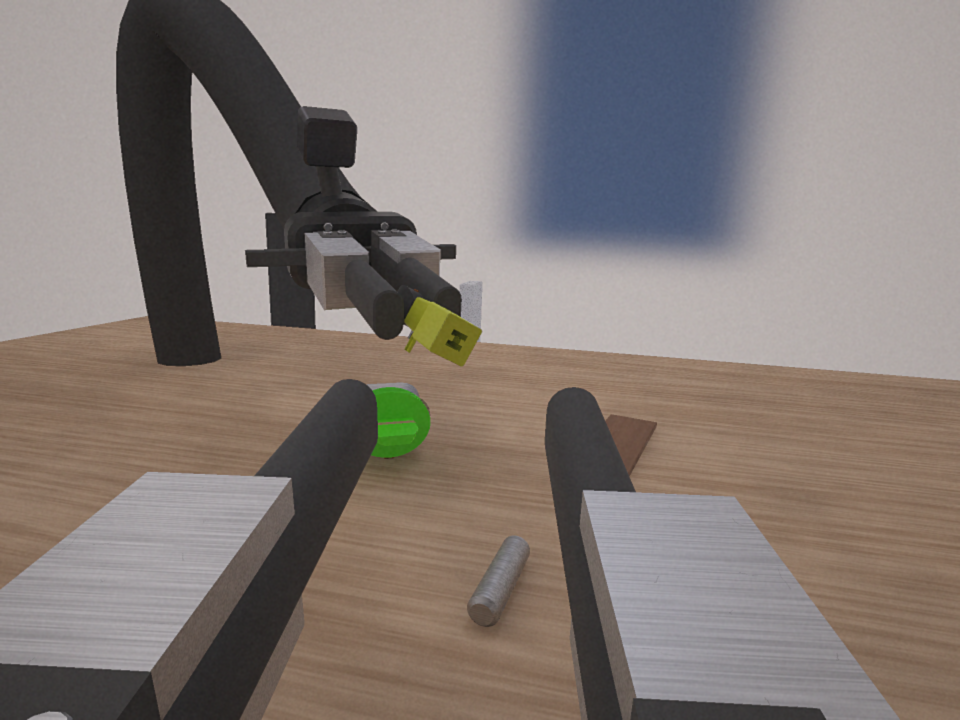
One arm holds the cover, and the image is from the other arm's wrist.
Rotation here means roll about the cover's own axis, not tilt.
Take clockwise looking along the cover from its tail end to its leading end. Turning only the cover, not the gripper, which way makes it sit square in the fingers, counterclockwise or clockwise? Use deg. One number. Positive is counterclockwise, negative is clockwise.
-31
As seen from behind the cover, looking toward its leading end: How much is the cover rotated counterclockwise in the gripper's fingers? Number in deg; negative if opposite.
31
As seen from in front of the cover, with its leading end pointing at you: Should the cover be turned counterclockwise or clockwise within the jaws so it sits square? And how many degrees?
counterclockwise, 31 deg
